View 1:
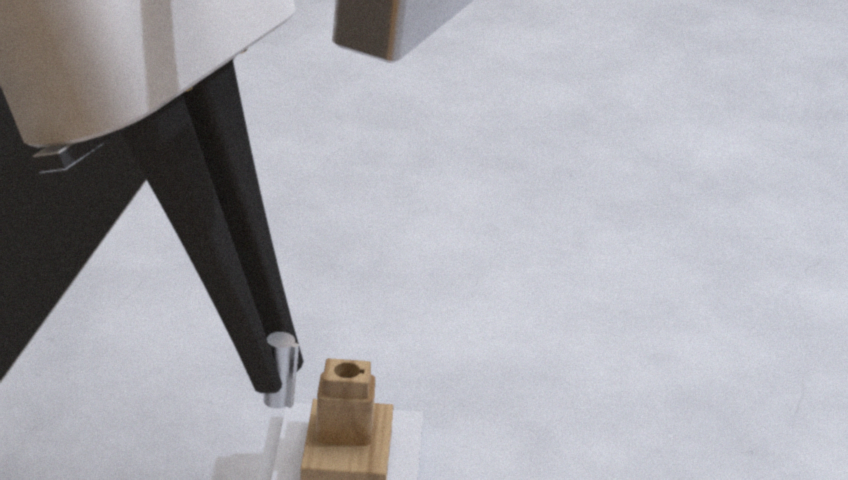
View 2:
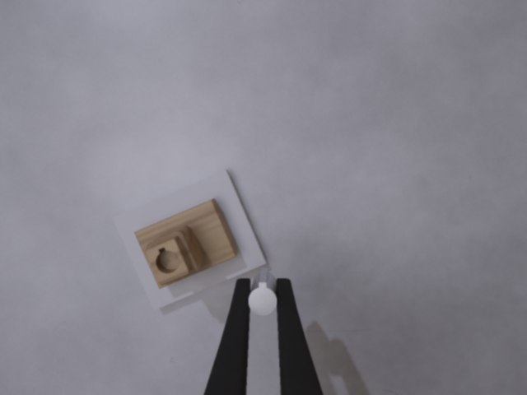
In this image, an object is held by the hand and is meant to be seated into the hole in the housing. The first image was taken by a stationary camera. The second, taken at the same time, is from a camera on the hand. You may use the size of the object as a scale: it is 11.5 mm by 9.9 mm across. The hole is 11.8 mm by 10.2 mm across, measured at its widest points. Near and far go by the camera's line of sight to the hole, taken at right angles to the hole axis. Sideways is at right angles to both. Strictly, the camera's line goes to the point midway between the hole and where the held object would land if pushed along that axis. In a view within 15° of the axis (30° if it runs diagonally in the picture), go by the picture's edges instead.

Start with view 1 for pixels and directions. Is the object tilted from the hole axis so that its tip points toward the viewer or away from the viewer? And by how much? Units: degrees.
0°
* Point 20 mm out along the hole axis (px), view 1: (348, 327)
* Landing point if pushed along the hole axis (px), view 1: (276, 426)
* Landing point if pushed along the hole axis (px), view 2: (264, 275)
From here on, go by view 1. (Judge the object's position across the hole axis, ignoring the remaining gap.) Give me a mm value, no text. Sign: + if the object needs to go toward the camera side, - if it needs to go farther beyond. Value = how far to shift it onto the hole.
-35.6
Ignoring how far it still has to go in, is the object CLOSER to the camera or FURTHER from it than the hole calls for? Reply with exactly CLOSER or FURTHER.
CLOSER
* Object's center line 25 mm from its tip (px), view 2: (262, 299)
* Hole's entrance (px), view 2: (167, 262)
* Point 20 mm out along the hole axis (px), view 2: (154, 273)
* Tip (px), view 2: (264, 283)
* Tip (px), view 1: (276, 400)
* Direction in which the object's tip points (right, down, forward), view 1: [-0.11, 0.85, 0.51]
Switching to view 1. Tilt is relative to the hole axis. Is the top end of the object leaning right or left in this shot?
Right.
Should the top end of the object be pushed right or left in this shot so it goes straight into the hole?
Left.
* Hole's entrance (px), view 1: (347, 370)
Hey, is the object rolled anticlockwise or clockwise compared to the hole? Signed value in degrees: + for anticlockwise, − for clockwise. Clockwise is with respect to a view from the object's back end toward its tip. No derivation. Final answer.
-23
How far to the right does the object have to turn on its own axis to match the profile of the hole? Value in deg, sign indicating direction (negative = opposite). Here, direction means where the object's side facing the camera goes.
23
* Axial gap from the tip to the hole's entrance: 11.8 mm
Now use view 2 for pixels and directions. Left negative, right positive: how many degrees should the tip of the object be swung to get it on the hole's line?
-3°
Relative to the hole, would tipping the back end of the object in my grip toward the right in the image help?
Yes
